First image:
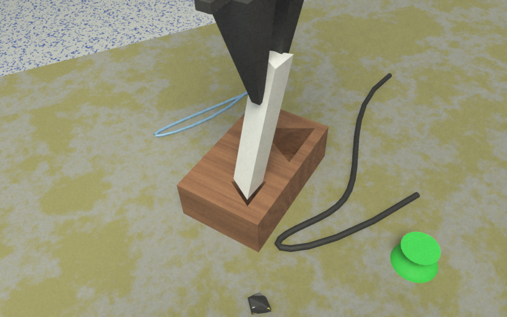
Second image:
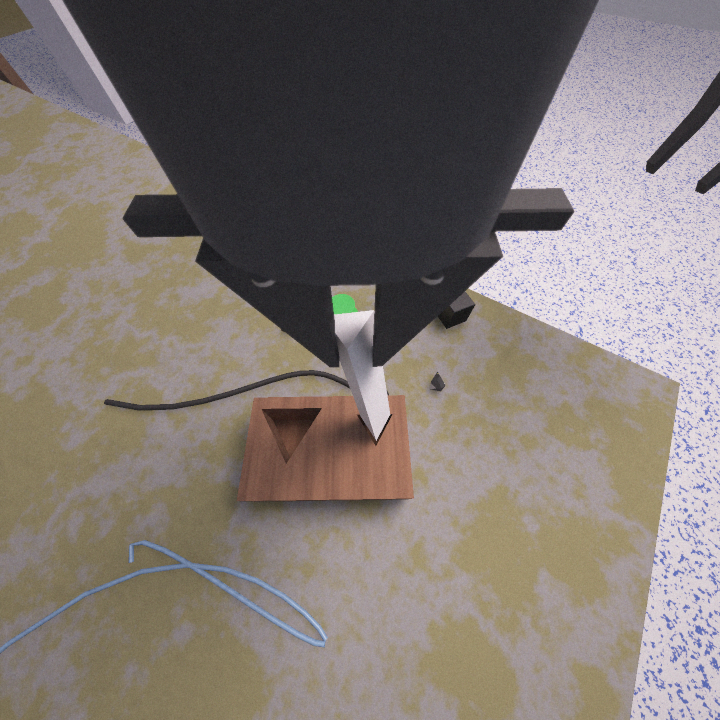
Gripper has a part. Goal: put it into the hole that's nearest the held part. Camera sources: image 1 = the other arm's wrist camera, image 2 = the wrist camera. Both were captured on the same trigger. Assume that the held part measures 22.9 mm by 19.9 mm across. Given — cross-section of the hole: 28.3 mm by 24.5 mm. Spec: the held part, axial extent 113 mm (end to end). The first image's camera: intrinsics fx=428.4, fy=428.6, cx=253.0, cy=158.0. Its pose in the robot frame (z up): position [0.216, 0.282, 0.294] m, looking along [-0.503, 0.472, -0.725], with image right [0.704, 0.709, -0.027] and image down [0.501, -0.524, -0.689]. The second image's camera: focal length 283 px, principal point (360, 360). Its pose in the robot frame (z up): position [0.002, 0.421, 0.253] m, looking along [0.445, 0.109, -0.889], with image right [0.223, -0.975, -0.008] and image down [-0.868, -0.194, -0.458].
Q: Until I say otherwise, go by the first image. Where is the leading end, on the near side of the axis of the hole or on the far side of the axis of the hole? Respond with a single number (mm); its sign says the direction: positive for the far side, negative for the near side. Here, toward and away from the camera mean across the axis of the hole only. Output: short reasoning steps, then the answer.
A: The first image: leading end at (247, 186), hole at (248, 189)
The second image: leading end at (375, 423), hole at (375, 424)
Let g be the gap along the axis, d the offset away from the first image's camera, and s the offset to the right in the first image
s ≈ -0.2 mm
In the first image it looks 2.2 mm out along the axis: 0.64 g + 0.77 d = 2.2
In the second image it looks 1.0 mm out along the axis: 0.25 g - 0.69 d + 0.68 s = 1.0
Solving: g = 3.8 mm, d = -0.3 mm
Answer: -0.3
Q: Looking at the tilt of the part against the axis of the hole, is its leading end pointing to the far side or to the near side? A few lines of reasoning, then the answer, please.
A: Leading end at (247, 186)
50 mm back along its center line: (258, 137)
If it were straight, that would be at (245, 139)
The difference has a component of 2.3 px to the far side
At about 1.01 px/mm, that's 2.3 / 1.01 = 2.3 mm
Its top leans asin(2.3 / 50) = 3° that way, so its leading end points to the near side
Answer: near side
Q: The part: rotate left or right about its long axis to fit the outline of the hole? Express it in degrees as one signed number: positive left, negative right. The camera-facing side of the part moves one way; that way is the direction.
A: 0
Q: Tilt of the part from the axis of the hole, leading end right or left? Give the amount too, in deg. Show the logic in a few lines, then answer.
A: Leading end at (247, 186)
50 mm back along its center line: (258, 137)
If it were straight, that would be at (245, 139)
The difference has a component of 13.2 px right
At about 1.46 px/mm, that's 13.2 / 1.46 = 9.0 mm
Its top leans asin(9.0 / 50) = 10° that way, so its leading end points left
Answer: left, 10°
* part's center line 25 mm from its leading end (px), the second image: (371, 409)
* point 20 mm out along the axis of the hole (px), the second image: (376, 417)
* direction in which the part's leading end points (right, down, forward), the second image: [0.15, 0.56, 0.82]
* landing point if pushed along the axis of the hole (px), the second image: (375, 424)
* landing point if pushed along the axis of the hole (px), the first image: (248, 189)
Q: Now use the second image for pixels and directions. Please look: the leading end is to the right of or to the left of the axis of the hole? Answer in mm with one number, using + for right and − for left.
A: 0.3
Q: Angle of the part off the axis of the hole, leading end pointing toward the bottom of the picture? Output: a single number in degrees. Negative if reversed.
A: 7
